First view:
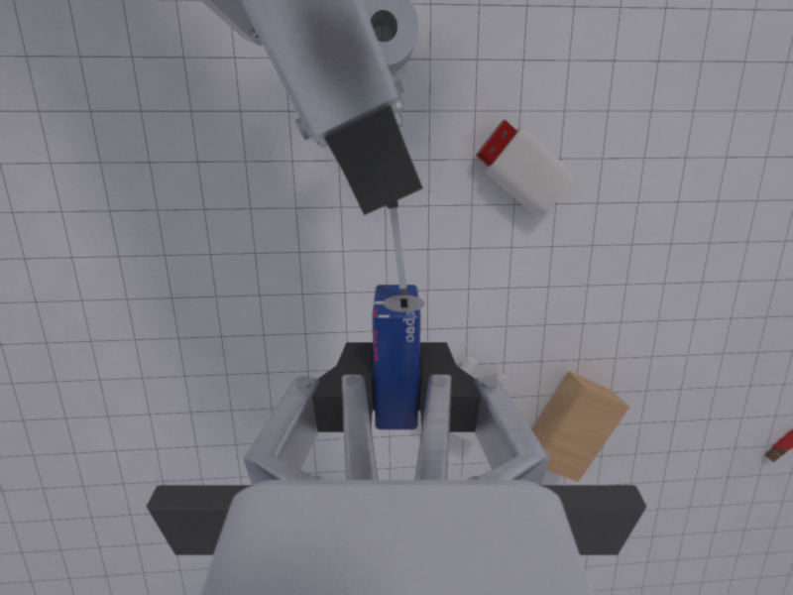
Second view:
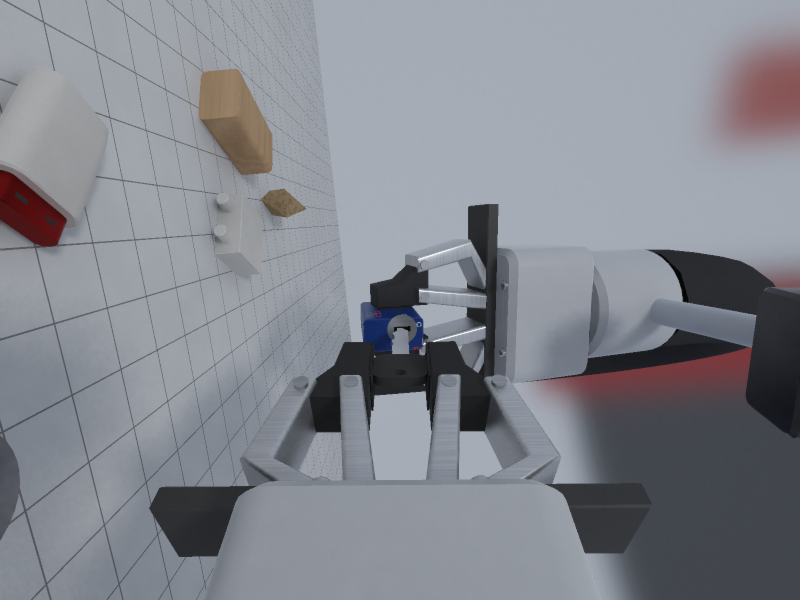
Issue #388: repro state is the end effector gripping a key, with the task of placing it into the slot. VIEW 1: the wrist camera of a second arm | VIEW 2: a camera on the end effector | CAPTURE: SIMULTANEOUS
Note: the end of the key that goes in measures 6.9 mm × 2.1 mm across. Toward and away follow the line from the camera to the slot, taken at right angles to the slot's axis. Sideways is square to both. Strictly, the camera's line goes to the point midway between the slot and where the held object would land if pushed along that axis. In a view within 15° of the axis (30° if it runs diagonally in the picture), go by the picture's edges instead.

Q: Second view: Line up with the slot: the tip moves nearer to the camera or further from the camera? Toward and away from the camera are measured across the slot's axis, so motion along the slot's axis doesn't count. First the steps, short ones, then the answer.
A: The second view: tip at [399, 330], slot at [402, 329]
The first view: tip at [404, 294], slot at [404, 303]
Let g be the gap along the axis, d the offset away from the second view's camera, and s the offset to the right in the second view
s ≈ -1.2 mm
In the second view it looks 0.0 mm out along the axis: 0.27 g + 0.96 d + 0.01 s = 0.0
In the first view it looks 2.7 mm out along the axis: 0.91 g - 0.18 d - 0.36 s = 2.7
Solving: g = 2.4 mm, d = -0.7 mm
So: Further

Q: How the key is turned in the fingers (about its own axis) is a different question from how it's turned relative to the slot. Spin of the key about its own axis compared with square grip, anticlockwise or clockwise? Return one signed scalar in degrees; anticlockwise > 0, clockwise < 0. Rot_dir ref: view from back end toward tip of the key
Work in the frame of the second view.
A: 0

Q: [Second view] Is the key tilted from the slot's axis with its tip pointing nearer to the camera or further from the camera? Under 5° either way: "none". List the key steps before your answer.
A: Tip at [399, 330]
30 mm back along its center line: [399, 361]
If it were straight, that would be at [410, 351]
The difference has a component of 4.8 px further from the camera
At about 2.66 px/mm, that's 4.8 / 2.66 = 1.8 mm
Its back end leans asin(1.8 / 30) = 3° that way, so its tip points nearer to the camera
So: none

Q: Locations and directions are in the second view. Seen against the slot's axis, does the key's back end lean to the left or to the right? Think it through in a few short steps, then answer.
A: Tip at [399, 330]
30 mm back along its center line: [399, 361]
If it were straight, that would be at [410, 351]
The difference has a component of 13.7 px to the left
At about 2.8 px/mm, that's 13.7 / 2.8 = 4.9 mm
Its back end leans asin(4.9 / 30) = 9° that way, so its tip points to the right
So: Left
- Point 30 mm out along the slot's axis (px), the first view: [404, 207]
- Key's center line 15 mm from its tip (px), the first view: [398, 247]
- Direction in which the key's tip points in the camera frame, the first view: [0.13, 0.95, 0.28]
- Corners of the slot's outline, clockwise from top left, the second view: [393, 326], [410, 326], [410, 331], [394, 332]
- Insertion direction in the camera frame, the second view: [-0.12, -0.17, 0.98]
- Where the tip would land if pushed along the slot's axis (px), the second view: [399, 329]
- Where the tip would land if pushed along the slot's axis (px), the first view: [404, 301]

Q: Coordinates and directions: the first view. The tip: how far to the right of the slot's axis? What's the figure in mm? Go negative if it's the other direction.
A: 0.0

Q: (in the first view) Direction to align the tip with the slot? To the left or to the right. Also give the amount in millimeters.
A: 0.0 mm
